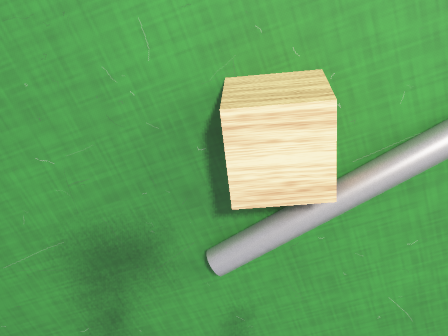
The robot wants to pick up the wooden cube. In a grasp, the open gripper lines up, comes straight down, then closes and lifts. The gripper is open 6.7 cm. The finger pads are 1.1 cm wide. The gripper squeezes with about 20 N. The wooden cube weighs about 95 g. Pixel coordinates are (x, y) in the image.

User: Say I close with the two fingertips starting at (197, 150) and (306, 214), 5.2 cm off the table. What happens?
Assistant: It slips out as the fingers close.
